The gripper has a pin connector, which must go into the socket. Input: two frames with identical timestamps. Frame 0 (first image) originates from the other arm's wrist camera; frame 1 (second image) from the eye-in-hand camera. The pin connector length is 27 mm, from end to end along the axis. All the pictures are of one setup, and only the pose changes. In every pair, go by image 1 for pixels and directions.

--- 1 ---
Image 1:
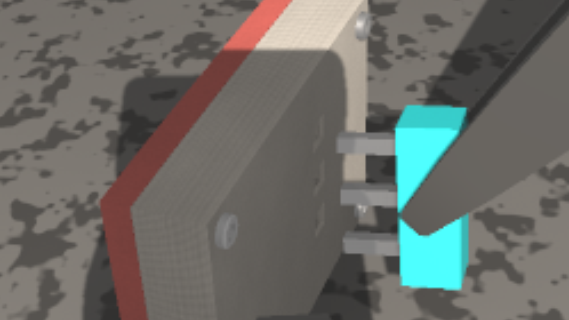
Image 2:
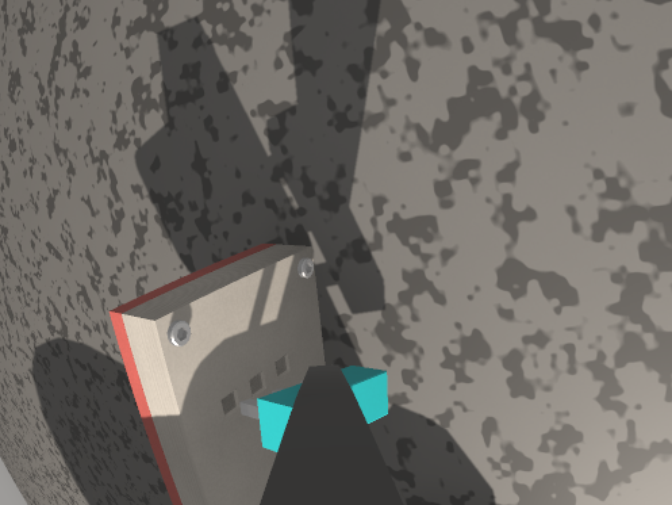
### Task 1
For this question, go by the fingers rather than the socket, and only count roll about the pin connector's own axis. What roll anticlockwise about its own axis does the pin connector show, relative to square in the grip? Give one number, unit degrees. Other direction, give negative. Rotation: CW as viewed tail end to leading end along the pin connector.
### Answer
-6
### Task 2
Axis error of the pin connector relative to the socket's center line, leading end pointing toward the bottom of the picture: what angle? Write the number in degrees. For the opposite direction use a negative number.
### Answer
10
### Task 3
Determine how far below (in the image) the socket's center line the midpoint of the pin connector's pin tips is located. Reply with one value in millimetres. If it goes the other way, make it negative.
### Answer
2.3
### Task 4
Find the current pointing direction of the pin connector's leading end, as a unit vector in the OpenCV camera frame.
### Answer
[-0.97, -0.08, 0.25]

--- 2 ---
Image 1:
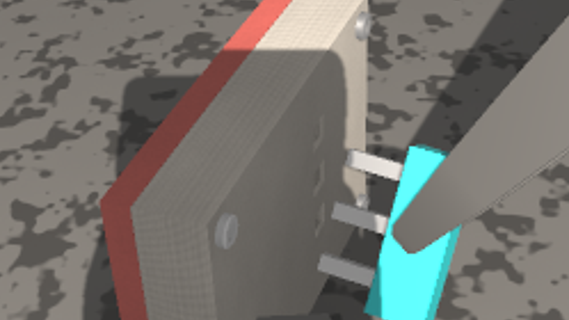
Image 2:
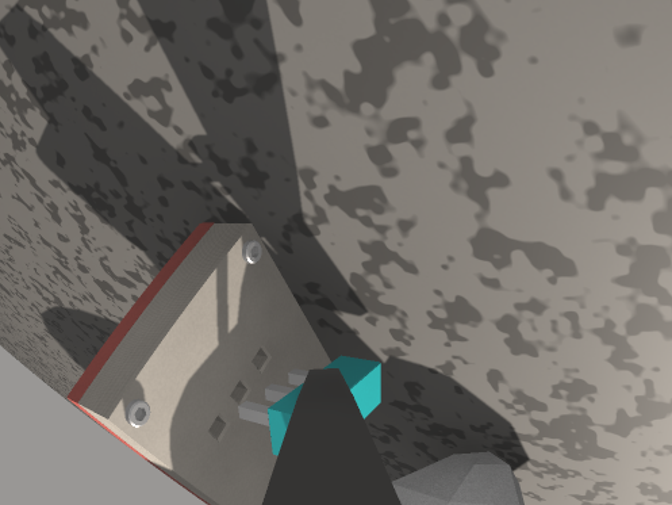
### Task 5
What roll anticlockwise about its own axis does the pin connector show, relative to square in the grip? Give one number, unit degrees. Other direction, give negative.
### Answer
0
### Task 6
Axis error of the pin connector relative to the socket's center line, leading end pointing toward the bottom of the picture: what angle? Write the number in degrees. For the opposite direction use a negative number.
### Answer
-4
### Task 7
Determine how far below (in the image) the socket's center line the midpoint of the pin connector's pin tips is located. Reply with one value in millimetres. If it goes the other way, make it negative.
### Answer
6.1
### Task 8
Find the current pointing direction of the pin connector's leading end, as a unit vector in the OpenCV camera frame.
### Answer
[-0.92, -0.32, 0.22]

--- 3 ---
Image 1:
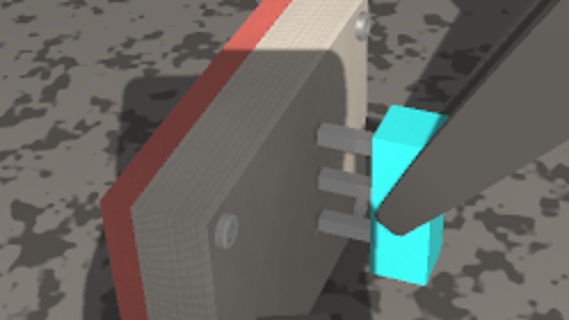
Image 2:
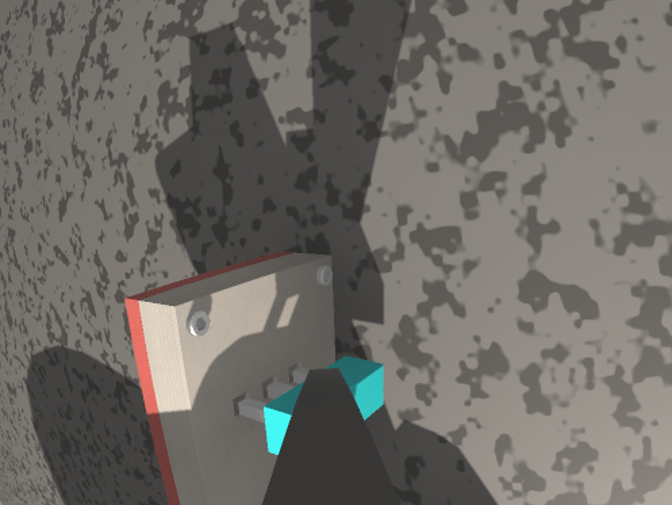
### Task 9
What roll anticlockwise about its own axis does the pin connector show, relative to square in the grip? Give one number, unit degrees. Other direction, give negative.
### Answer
0
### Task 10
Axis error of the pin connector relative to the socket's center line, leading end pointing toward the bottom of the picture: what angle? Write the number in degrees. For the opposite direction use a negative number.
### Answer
0
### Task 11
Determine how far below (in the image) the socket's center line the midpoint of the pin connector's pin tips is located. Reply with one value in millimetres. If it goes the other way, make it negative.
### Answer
0.0
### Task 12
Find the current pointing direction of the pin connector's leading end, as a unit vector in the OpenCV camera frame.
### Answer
[-0.94, -0.25, 0.25]

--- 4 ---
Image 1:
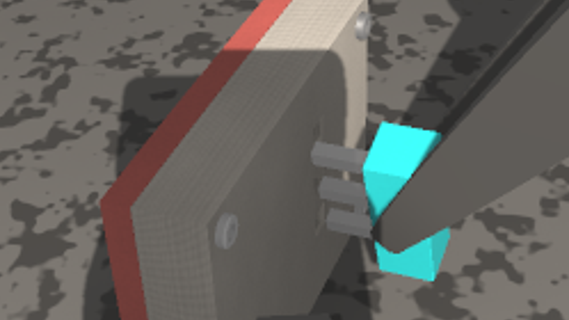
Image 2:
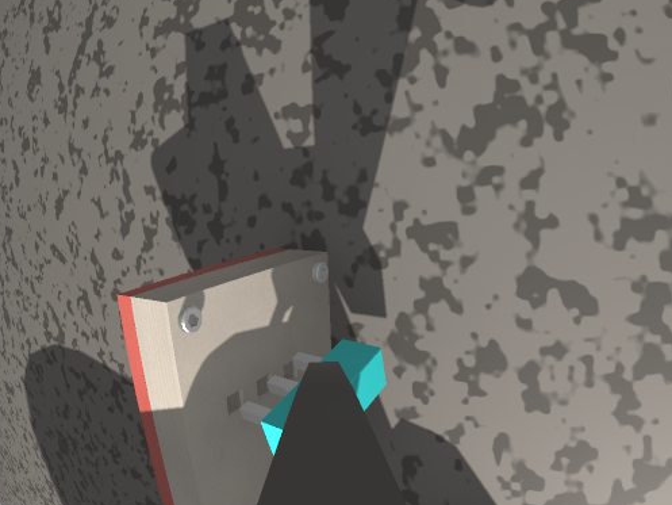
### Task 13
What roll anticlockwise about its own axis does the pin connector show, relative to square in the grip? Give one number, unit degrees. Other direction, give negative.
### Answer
16
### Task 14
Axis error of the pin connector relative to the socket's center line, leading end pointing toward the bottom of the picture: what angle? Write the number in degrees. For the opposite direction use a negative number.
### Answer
1
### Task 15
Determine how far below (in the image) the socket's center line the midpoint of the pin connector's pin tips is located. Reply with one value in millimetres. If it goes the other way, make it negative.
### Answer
1.9
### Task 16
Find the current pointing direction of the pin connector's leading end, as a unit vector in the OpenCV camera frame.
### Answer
[-0.93, -0.24, 0.28]

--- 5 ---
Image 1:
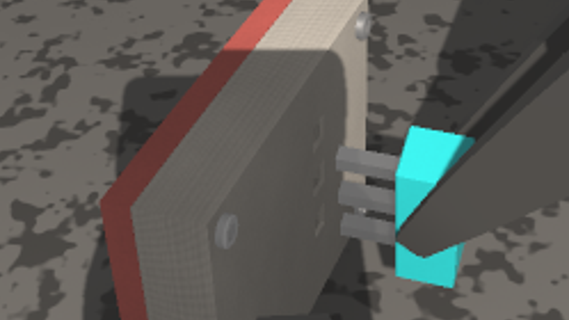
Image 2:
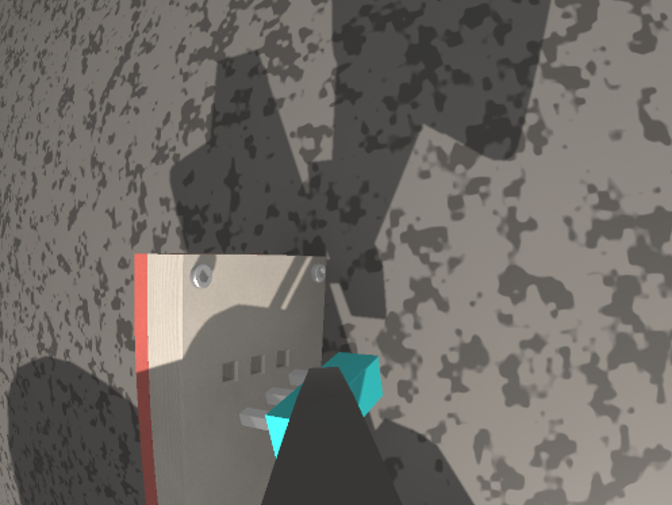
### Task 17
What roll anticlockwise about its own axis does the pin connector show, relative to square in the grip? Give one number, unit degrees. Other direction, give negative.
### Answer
5
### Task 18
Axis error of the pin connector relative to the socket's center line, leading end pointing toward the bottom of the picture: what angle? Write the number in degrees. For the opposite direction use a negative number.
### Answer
1
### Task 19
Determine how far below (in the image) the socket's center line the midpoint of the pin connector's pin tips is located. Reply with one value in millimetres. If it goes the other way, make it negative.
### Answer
2.1
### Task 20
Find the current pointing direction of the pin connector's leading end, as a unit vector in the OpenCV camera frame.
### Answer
[-0.96, -0.22, 0.18]
